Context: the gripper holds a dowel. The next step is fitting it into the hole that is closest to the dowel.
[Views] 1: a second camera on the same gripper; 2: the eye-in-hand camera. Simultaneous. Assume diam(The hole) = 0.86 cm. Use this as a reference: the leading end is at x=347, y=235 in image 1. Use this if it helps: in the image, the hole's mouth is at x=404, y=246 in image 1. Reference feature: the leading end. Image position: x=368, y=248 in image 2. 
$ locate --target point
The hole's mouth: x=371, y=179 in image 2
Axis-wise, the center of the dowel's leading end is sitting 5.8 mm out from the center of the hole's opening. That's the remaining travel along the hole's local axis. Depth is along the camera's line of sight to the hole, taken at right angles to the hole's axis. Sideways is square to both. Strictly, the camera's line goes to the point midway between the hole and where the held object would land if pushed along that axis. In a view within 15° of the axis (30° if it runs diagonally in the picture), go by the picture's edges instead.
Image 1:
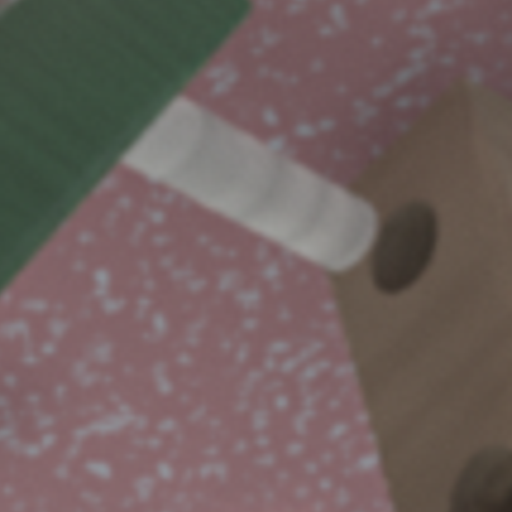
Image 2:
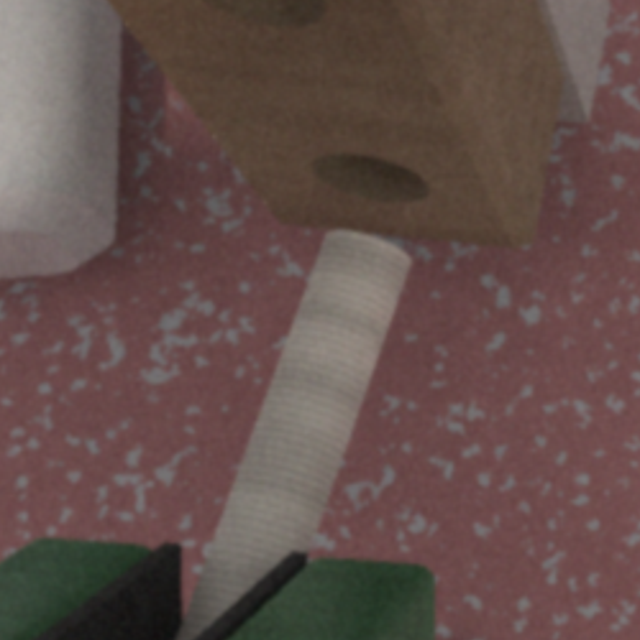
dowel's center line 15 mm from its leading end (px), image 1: x=222, y=167
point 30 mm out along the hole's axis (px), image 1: x=118, y=135
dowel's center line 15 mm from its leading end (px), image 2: x=302, y=432
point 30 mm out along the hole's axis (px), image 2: x=285, y=556
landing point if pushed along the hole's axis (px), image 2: x=384, y=180
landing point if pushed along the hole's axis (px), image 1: x=396, y=254

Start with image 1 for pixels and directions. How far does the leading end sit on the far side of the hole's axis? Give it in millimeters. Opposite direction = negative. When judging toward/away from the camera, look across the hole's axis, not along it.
0.5

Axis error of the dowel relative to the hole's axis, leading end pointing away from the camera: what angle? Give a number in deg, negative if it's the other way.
4
